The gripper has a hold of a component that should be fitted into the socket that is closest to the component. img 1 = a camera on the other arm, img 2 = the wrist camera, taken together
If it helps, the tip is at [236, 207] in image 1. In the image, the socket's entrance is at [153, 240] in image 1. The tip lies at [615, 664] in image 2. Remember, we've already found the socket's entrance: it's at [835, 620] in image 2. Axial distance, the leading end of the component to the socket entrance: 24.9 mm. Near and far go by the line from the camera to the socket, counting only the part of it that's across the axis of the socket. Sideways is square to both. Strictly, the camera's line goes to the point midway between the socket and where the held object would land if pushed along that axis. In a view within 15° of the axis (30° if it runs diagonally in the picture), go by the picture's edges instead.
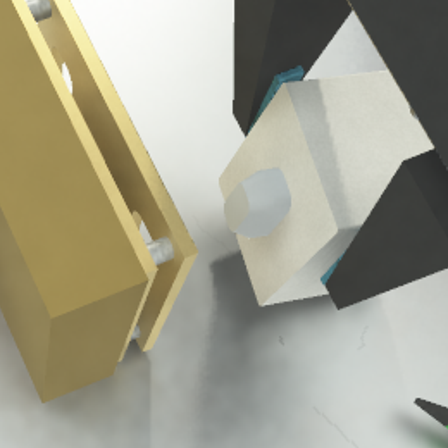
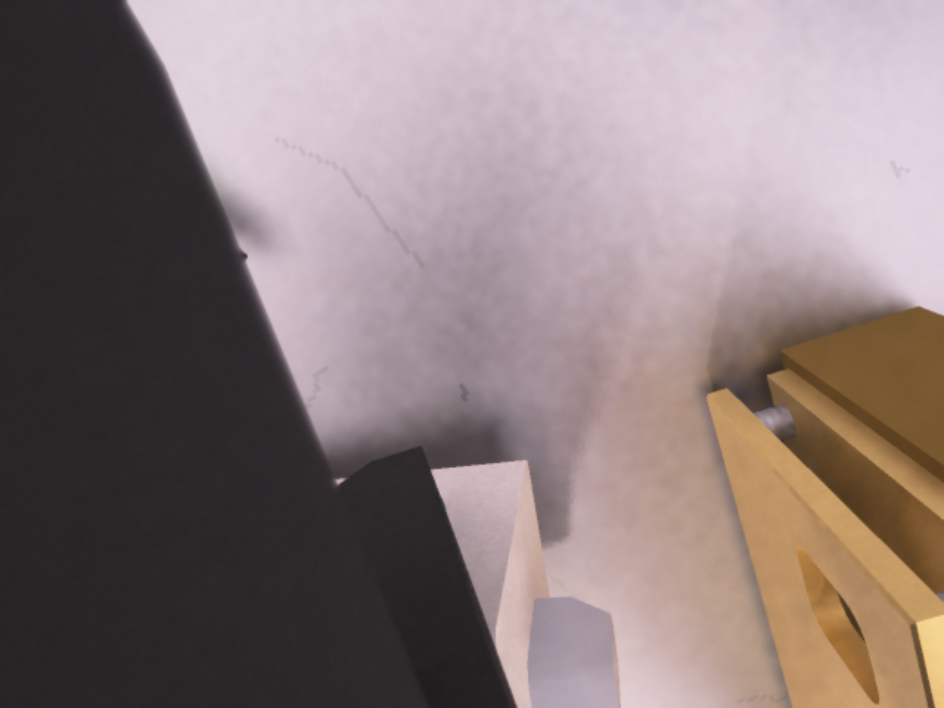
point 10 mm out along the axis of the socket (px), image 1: [191, 225]
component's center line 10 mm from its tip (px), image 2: [534, 668]
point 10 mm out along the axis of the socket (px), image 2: [747, 646]
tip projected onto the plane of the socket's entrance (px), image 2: [815, 606]
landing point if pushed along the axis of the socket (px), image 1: [144, 243]
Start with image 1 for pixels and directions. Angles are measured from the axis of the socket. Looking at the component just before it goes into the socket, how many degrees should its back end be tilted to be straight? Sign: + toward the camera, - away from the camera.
+4.4°
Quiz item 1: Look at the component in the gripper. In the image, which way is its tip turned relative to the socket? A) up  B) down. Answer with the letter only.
A
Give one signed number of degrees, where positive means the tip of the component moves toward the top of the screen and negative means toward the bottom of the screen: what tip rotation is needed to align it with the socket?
-11.5
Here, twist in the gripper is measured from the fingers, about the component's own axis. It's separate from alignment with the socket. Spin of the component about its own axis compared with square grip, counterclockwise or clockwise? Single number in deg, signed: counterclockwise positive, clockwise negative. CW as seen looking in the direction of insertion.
0.7
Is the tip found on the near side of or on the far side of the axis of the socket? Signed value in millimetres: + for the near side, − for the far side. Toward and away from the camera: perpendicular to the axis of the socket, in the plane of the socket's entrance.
-7
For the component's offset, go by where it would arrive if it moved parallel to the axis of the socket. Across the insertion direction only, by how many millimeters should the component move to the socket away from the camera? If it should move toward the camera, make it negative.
-7 mm
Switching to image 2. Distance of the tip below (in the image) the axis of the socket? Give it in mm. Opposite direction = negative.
-2
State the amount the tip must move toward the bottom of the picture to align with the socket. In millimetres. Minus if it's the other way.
2
